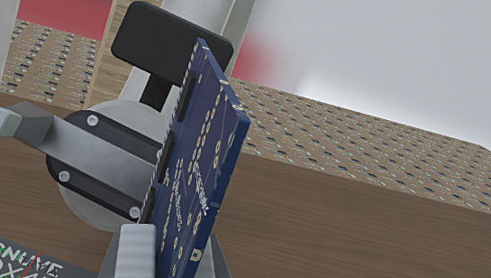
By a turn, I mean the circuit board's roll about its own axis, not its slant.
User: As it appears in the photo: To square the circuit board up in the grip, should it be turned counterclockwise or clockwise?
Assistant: counterclockwise

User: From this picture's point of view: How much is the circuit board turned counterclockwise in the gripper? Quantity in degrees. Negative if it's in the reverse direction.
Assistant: -17

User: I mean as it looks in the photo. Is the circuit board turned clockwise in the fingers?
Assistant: yes

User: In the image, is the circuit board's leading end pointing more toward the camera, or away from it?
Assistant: away
